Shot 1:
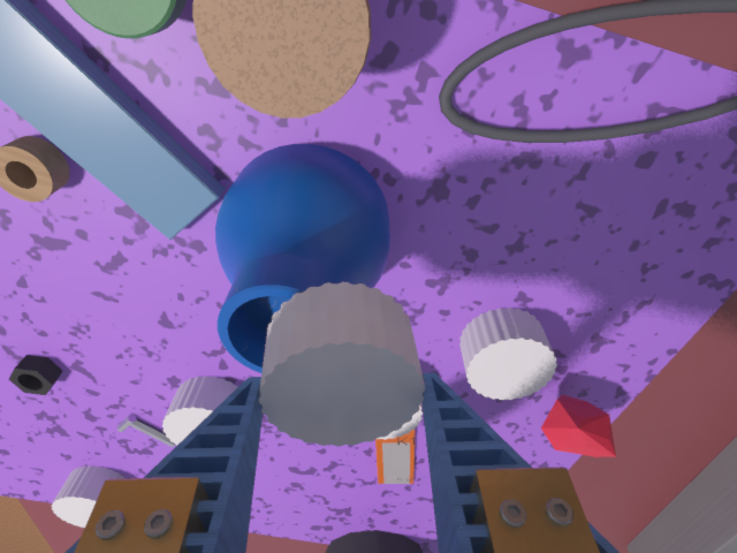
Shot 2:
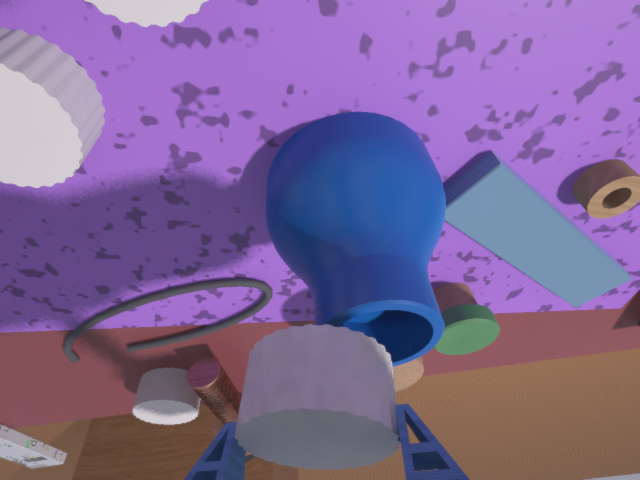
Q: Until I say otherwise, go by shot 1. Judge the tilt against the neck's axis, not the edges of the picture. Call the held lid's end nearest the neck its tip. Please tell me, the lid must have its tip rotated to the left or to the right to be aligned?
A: To the right.

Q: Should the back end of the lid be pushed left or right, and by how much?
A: Left, 6°

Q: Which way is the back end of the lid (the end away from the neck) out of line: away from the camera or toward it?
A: Away from the camera

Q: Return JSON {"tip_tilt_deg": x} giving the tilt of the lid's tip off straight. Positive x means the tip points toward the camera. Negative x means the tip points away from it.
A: {"tip_tilt_deg": 2}

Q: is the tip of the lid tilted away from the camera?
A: no

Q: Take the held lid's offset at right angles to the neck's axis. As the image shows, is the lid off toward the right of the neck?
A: Yes

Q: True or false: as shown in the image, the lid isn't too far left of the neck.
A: True

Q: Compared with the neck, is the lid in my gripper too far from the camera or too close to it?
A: It's too close to the camera.

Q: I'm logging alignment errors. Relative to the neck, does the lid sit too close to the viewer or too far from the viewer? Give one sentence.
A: It sits too close to the viewer.
